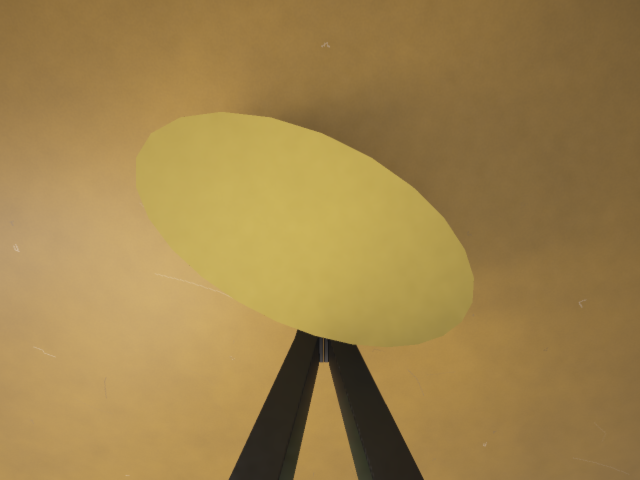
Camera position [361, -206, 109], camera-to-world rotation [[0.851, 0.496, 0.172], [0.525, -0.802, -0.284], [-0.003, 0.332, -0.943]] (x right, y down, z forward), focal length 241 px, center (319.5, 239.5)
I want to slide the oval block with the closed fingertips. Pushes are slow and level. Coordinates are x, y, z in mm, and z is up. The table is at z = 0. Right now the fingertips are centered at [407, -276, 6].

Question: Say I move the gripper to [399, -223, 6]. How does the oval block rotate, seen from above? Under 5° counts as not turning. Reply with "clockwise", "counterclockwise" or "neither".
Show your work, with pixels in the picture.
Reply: The push goes from [323, 326] to [371, 236].
In the picture, it goes mostly up.
The center of mass is at [318, 228]. Projected to the push's height, it's at [318, 218].
The push's line passes right of the center of mass.
Pushing up, right of the center of mass, turns it counterclockwise.
Answer: counterclockwise

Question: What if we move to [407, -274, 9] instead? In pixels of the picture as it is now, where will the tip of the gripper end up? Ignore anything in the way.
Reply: [327, 326]
